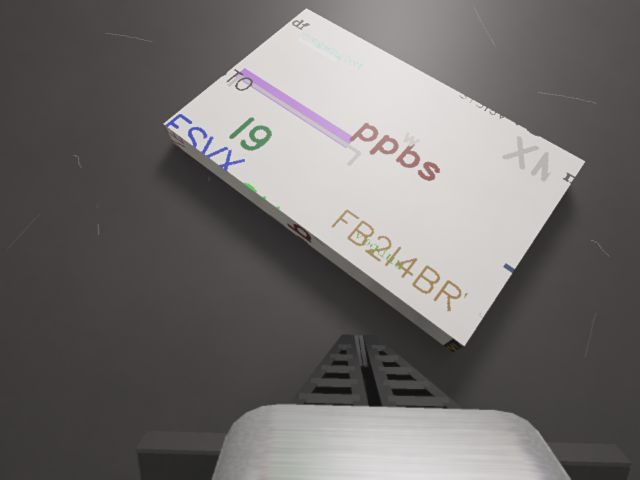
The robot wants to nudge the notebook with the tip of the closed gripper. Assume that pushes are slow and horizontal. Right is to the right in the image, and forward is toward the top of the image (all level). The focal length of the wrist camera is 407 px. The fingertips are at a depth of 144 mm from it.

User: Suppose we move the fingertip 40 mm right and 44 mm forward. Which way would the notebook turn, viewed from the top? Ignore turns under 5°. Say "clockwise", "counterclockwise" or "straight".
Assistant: counterclockwise

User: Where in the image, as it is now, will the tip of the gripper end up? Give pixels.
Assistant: [453, 229]
